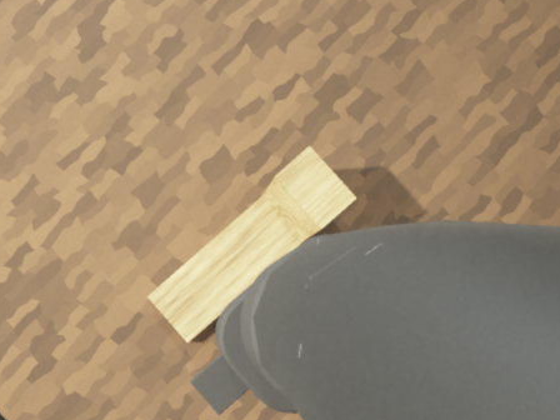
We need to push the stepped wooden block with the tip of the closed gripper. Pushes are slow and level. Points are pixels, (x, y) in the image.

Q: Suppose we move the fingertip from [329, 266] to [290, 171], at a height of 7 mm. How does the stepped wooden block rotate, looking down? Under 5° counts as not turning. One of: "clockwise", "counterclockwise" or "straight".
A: counterclockwise
